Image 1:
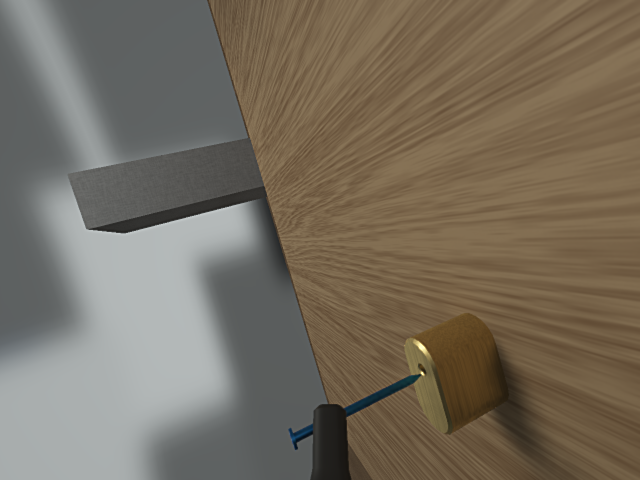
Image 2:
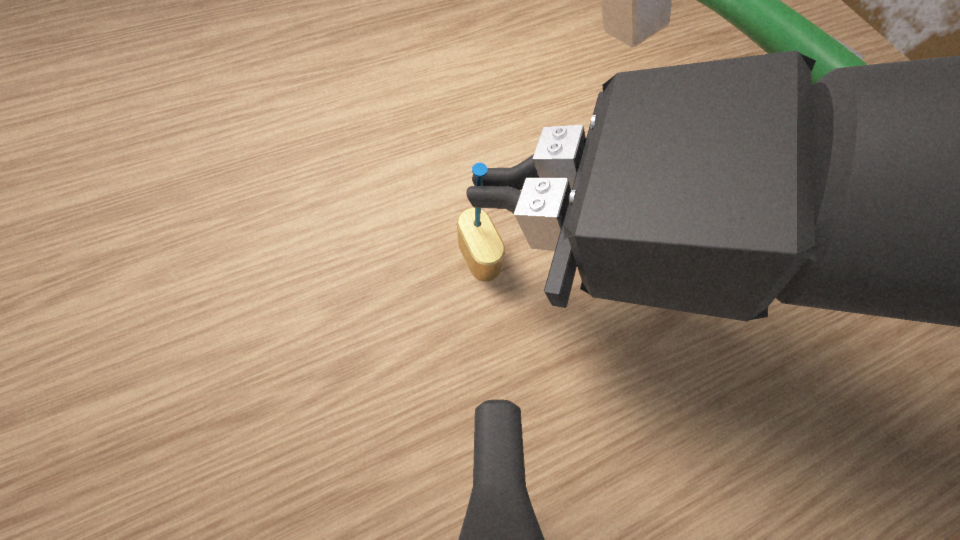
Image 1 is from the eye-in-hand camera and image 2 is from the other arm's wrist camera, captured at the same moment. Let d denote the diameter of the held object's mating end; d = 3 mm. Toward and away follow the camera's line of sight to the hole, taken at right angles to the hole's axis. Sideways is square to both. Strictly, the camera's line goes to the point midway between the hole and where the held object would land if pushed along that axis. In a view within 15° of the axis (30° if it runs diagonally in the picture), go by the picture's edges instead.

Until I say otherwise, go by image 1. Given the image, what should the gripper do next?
Shift the held object 1.3 mm toward the top of the picture and 2.3 mm nearer to the camera. Then guide it straight in.
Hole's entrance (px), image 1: (422, 369)
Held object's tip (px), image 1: (421, 374)
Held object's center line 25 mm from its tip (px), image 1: (363, 403)
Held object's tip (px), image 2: (477, 227)
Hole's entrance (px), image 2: (477, 223)
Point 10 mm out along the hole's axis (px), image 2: (478, 214)
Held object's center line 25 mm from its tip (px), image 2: (478, 203)
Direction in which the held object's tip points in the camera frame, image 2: [-0.04, 0.35, 0.93]
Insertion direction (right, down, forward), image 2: [-0.04, 0.35, 0.93]
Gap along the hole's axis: 0.1 mm
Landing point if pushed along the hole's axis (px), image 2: (477, 227)
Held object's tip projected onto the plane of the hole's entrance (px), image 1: (421, 374)
